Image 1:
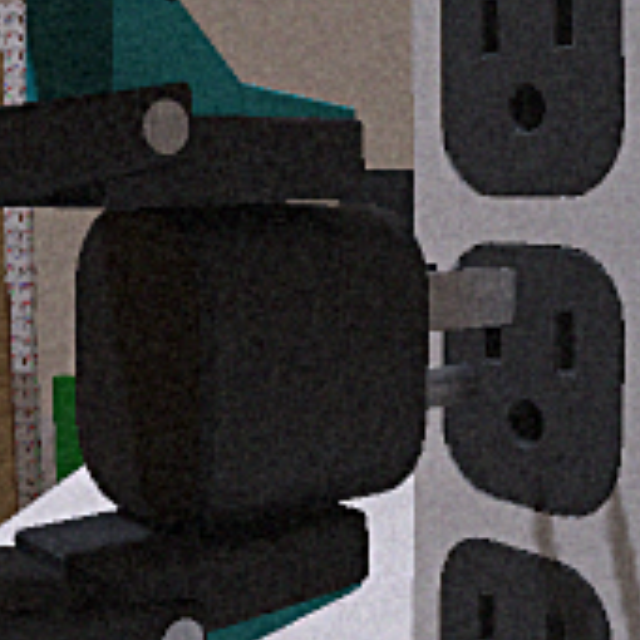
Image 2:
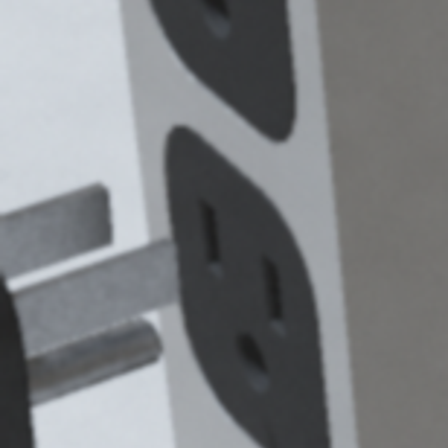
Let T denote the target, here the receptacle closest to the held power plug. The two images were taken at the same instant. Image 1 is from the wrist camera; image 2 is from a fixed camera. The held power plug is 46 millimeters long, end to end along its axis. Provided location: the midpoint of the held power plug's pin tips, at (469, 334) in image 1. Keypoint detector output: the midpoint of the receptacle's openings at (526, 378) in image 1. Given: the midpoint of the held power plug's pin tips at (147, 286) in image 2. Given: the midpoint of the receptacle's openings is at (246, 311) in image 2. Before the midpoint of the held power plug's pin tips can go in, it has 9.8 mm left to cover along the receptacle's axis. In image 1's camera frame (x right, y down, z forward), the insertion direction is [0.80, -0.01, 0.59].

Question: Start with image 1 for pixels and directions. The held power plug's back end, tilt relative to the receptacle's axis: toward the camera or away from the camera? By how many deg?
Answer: 3° toward
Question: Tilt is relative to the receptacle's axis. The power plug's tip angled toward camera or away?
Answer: away
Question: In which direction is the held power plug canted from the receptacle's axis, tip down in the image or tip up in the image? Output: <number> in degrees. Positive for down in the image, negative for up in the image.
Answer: 1
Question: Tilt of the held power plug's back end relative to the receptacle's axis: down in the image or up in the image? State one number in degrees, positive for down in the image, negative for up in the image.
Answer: -1
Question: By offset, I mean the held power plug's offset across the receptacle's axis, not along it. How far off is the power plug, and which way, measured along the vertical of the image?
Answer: 6.4 mm toward the top
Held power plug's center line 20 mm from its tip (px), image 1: (341, 347)
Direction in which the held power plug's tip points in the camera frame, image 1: [0.77, 0.02, 0.63]
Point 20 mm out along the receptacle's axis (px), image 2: (57, 378)
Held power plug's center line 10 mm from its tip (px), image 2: (52, 319)
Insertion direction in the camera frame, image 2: [0.81, -0.33, 0.49]
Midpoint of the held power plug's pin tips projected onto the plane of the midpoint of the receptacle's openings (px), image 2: (240, 253)
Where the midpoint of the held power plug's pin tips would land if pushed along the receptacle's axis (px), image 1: (526, 326)
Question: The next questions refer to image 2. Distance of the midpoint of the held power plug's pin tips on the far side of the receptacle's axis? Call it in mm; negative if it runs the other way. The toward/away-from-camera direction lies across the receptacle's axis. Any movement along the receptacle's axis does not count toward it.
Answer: -3.7
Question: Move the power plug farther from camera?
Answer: Yes
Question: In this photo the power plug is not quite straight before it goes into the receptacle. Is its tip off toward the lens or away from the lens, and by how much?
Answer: Away from the lens, 3°
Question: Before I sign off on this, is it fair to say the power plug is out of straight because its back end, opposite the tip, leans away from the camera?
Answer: No
